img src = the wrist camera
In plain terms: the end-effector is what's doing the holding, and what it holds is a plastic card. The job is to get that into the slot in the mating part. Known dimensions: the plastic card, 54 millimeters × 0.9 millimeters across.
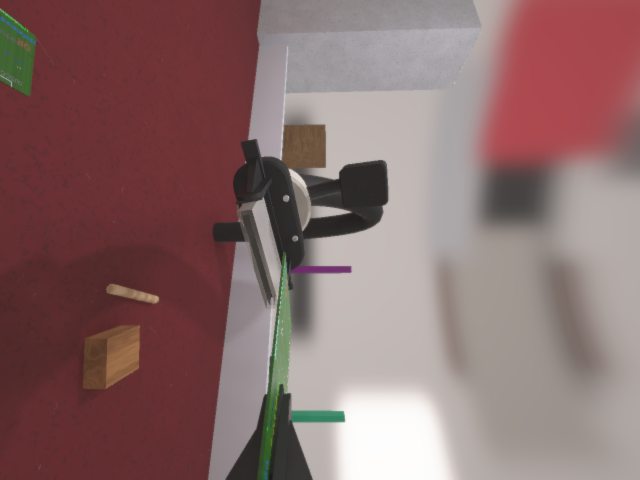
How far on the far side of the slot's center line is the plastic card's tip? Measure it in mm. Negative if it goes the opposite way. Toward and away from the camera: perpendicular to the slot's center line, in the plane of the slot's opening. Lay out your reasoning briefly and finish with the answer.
Tip at [287, 293], slot at [259, 263]
Gap along the axis ≈ 21.3 mm
Pushed straight in, it lands at [288, 270]
Its miss has a component of 3.2 px away from the camera
Scale that way ≈ 1.59 px/mm
Offset = 3.2 / 1.59 = 2.0 mm
Answer: 2.0

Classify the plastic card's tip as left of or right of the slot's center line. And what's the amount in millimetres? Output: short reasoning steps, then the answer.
Tip at [287, 293], slot at [259, 263]
Gap along the axis ≈ 21.3 mm
Pushed straight in, it lands at [288, 270]
Its miss has a component of 30.0 px right
Scale that way ≈ 1.83 px/mm
Offset = 30.0 / 1.83 = 16.4 mm
Answer: right, 16.4 mm

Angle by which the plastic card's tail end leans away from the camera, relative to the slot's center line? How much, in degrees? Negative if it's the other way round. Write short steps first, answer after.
If it were straight, the plastic card would be seen about 34° from end-on
It's seen about 52° from end-on
Its tail end leans 52 - 34 = 18° away from the camera, so its tip points toward the camera
Answer: 18

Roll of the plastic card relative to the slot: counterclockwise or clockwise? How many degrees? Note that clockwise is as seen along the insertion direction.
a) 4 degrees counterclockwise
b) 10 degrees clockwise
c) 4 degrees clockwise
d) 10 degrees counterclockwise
b

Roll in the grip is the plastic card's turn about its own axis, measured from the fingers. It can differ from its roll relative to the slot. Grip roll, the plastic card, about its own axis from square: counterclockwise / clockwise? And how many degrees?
0 degrees

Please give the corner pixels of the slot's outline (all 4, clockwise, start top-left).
[242, 215], [248, 214], [274, 304], [269, 305]

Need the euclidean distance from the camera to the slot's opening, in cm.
14.3 cm

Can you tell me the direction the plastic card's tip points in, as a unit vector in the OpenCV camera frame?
[-0.03, -0.64, 0.77]

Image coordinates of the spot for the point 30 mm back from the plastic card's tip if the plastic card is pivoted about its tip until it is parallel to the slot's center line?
[285, 339]

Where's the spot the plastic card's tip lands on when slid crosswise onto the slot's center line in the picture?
[253, 285]
